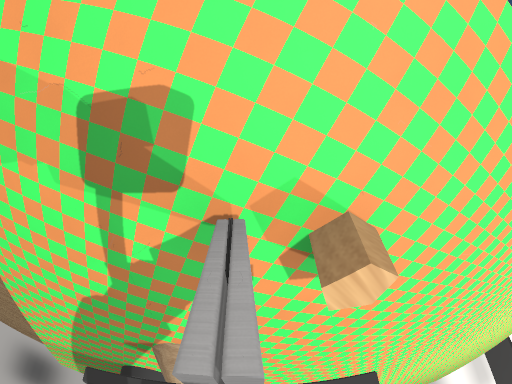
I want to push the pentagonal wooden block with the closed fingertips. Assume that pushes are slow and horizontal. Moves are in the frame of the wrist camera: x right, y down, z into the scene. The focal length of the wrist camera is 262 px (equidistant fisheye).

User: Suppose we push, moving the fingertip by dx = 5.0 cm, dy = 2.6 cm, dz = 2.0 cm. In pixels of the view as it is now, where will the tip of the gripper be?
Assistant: (322, 266)

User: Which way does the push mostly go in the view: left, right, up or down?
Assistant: right

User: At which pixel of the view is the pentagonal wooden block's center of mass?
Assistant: (349, 263)

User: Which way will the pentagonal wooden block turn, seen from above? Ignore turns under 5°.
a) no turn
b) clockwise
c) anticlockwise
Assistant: c
